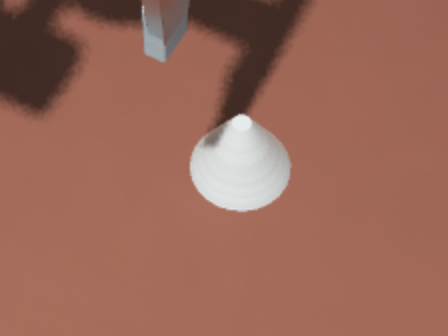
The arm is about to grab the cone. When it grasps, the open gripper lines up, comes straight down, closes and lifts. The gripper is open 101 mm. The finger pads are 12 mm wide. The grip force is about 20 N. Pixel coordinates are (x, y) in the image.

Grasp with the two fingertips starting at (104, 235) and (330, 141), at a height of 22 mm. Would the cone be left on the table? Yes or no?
Yes
